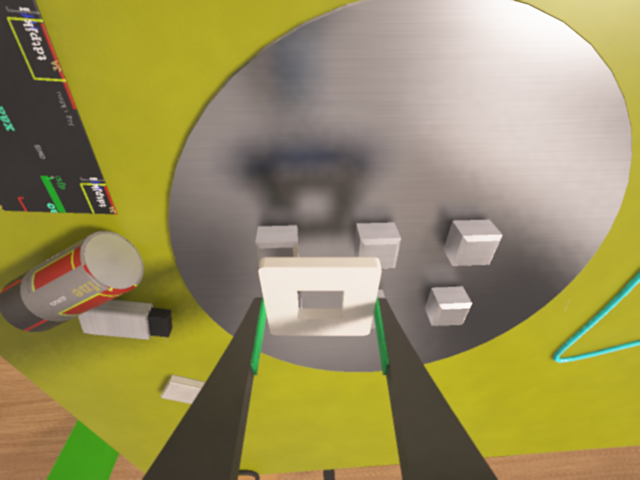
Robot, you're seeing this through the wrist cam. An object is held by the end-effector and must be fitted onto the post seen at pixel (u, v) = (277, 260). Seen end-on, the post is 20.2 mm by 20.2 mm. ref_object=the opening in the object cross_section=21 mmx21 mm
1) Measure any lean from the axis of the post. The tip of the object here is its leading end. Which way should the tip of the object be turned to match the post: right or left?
Left
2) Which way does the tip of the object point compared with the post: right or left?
Right
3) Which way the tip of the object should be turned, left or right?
It should be turned to the left.
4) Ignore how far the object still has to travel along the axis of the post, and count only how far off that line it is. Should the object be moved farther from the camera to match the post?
No
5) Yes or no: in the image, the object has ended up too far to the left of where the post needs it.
No
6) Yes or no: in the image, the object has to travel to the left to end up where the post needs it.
Yes
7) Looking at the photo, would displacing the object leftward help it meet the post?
Yes
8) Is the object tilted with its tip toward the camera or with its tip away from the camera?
It's tilted 4° with its tip toward the camera.
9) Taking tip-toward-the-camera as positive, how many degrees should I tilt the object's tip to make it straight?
-4 degrees
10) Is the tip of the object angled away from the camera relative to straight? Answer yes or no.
no
